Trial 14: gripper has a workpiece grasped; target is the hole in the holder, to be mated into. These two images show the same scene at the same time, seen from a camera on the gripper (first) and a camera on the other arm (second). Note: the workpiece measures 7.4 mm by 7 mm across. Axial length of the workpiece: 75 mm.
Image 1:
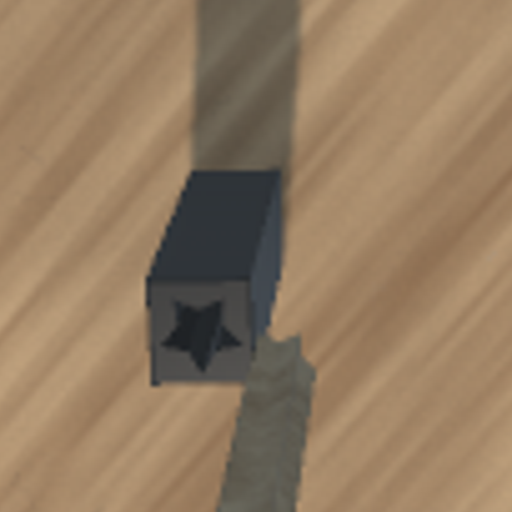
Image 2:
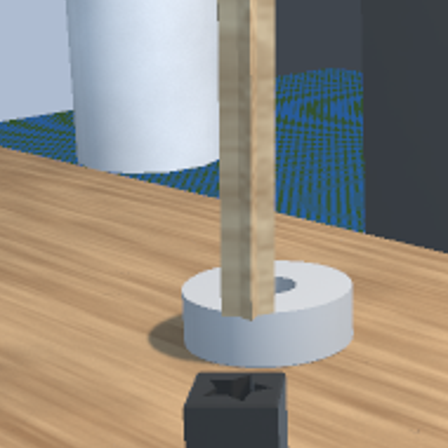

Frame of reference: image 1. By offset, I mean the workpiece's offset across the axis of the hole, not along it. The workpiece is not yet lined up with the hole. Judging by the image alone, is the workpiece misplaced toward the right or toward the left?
Toward the right

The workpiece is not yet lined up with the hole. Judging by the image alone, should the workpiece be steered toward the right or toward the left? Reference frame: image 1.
Toward the left

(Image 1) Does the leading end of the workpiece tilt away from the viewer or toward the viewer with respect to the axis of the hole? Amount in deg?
toward, 2.0°
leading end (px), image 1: [281, 360]
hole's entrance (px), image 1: [200, 332]
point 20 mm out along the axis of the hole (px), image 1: [178, 402]
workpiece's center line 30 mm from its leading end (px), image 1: [257, 489]
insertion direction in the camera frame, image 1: [0.09, -0.14, 0.99]
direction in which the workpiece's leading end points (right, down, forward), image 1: [0.09, -0.17, 0.98]
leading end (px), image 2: [246, 312]
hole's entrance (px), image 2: [235, 387]
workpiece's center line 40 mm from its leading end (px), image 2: [244, 22]
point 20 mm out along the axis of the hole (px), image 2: [229, 243]
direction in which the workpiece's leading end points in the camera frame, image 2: [-0.01, 0.97, 0.26]
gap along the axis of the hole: 7.3 mm
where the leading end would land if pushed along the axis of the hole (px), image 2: [248, 361]
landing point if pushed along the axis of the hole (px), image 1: [286, 336]

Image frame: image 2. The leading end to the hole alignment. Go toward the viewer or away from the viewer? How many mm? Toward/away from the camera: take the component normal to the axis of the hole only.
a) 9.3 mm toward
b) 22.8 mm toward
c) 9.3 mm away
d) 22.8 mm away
a

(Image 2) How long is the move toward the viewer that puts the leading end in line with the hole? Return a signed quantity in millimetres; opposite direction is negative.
+9.3
